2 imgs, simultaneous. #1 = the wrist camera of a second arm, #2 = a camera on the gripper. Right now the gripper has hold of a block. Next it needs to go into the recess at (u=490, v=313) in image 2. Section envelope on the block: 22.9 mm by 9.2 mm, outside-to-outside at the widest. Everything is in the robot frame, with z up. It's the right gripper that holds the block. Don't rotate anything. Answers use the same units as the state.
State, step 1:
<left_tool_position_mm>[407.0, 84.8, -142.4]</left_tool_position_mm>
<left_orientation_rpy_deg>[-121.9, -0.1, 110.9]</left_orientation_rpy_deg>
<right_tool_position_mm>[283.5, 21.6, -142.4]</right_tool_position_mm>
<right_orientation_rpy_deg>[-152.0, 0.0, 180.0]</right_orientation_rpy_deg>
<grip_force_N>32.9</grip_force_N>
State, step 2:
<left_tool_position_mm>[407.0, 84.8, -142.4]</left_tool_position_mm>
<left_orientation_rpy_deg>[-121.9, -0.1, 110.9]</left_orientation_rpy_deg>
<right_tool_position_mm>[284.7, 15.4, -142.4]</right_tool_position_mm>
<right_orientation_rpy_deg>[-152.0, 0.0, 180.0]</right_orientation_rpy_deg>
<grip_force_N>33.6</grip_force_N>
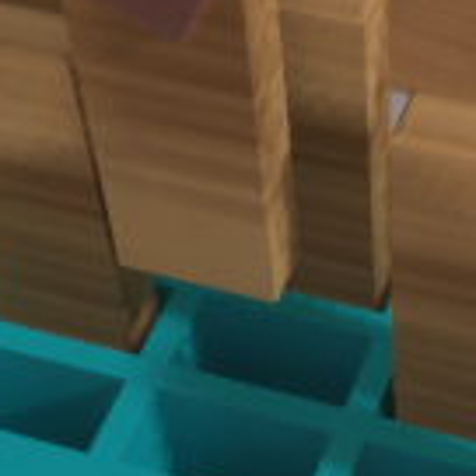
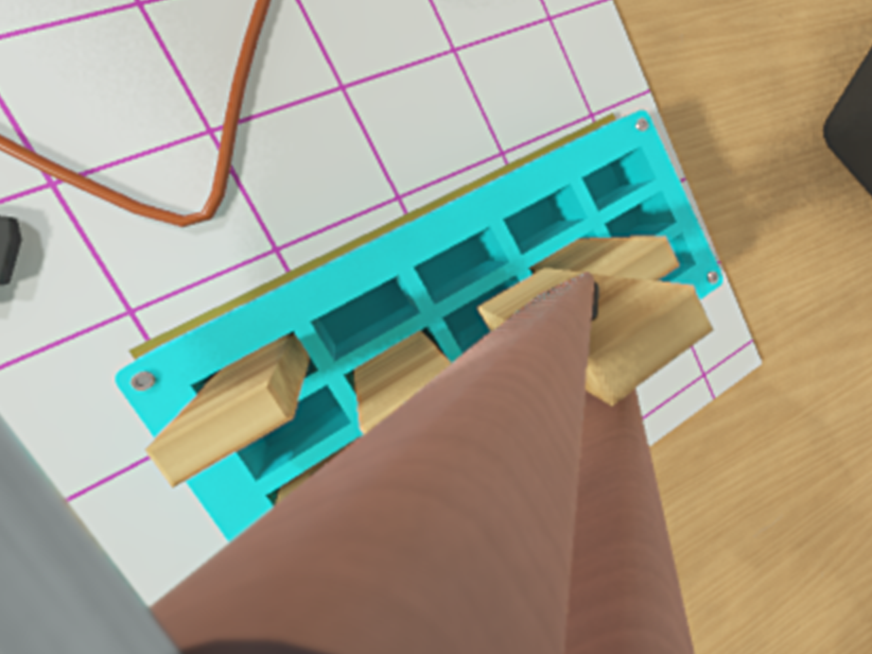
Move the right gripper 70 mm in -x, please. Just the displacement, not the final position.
[-70.0, 0.0, 0.0]
